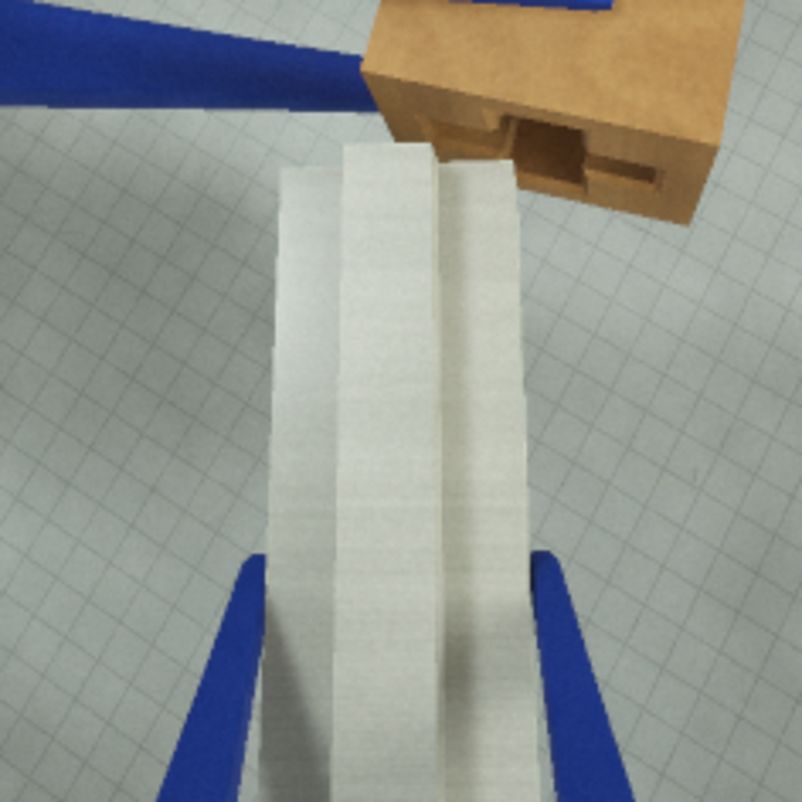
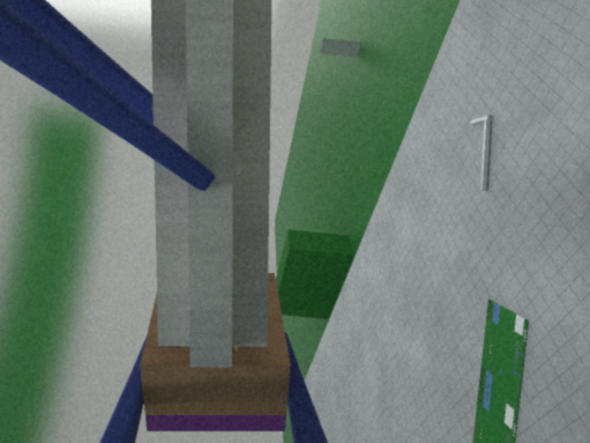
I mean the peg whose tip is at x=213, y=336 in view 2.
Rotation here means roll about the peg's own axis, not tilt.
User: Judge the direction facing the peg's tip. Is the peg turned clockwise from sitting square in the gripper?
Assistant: yes
